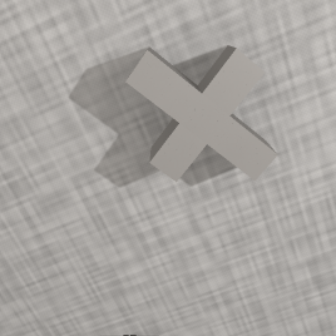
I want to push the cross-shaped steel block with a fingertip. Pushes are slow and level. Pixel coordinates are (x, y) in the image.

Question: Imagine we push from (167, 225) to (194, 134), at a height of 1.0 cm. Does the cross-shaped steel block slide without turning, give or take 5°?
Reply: No.
